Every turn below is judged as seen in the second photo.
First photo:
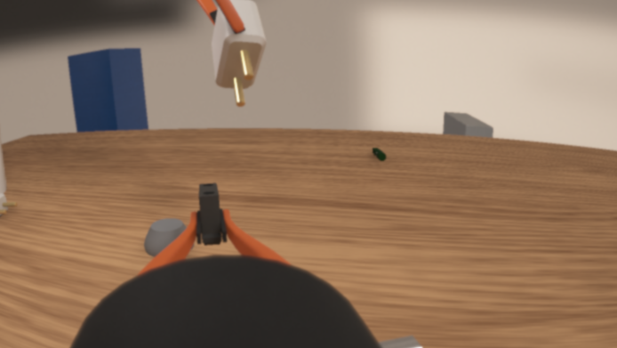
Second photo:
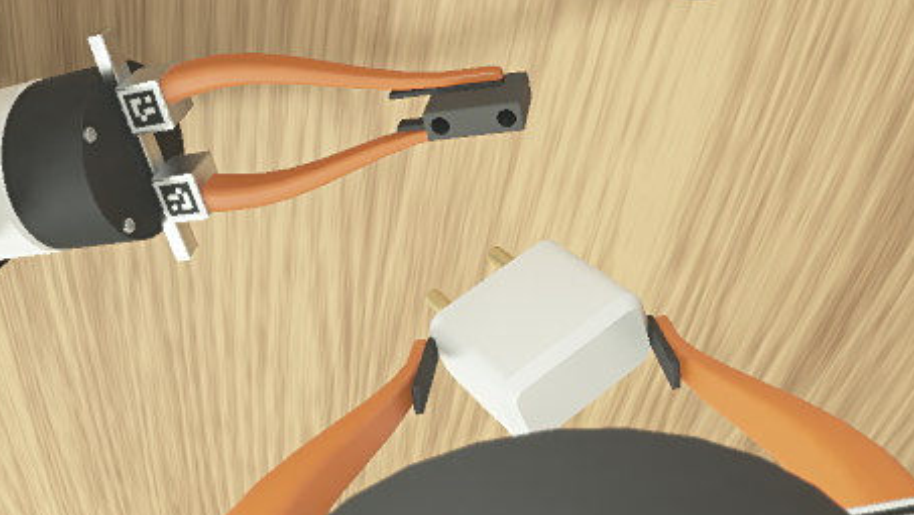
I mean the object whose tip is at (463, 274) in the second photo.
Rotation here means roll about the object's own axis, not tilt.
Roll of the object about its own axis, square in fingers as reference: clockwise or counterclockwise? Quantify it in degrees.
14 degrees counterclockwise
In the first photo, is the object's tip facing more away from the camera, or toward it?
toward
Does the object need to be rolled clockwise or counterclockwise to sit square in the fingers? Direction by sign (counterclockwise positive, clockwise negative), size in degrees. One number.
-14
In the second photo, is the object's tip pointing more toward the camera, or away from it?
away
